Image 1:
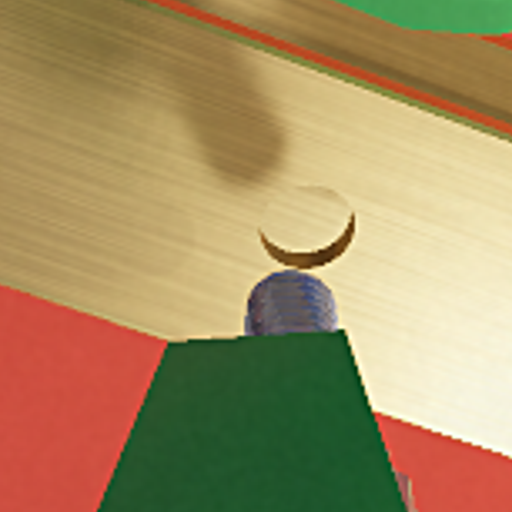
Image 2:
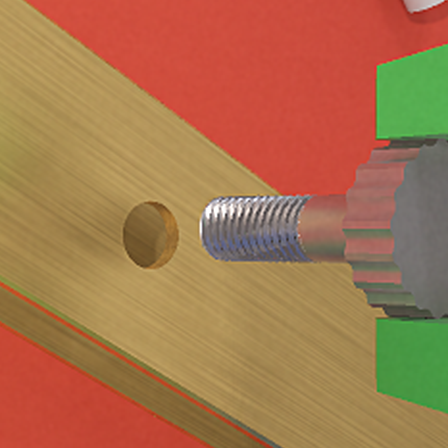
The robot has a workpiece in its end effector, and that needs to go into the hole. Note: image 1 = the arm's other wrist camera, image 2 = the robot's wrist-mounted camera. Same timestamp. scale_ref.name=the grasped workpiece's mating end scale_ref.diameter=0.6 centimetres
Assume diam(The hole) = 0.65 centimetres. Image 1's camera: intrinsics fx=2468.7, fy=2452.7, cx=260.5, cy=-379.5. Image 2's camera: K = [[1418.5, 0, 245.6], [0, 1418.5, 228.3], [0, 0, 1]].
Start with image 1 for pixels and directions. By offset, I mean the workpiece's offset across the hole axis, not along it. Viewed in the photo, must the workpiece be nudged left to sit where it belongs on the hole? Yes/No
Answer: No
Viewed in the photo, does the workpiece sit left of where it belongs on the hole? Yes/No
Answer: Yes
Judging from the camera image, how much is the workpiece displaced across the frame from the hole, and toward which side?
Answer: 2.1 mm toward the left
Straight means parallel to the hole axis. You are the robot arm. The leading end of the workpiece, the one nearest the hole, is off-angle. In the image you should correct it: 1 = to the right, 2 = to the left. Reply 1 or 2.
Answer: 2
